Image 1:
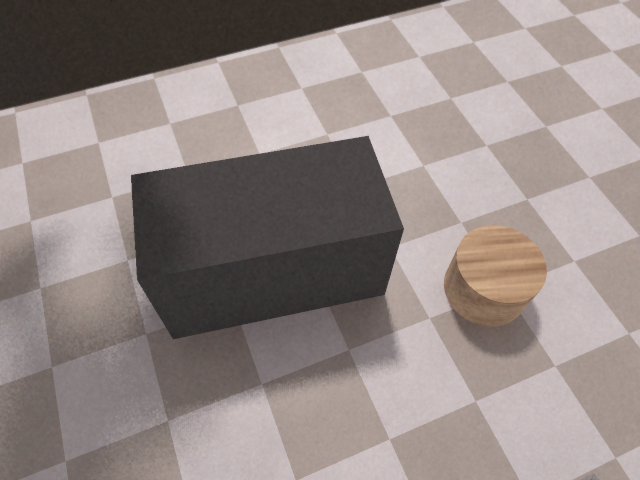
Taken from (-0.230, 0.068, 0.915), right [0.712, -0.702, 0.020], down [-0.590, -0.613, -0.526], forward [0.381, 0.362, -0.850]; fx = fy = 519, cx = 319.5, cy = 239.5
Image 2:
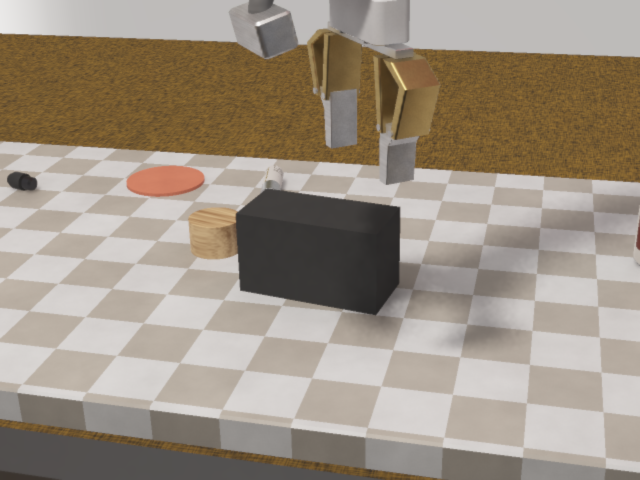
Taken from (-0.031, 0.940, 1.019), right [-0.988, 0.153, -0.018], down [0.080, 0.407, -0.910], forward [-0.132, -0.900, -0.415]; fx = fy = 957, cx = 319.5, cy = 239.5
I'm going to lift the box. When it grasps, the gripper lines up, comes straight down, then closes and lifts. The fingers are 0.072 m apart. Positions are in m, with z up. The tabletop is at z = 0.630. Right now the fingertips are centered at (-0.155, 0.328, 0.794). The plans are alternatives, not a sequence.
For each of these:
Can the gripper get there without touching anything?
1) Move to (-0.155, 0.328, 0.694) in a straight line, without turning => Yes
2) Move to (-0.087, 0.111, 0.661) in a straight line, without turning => No
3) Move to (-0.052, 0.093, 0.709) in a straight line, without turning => Yes
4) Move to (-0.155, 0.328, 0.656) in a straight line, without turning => Yes
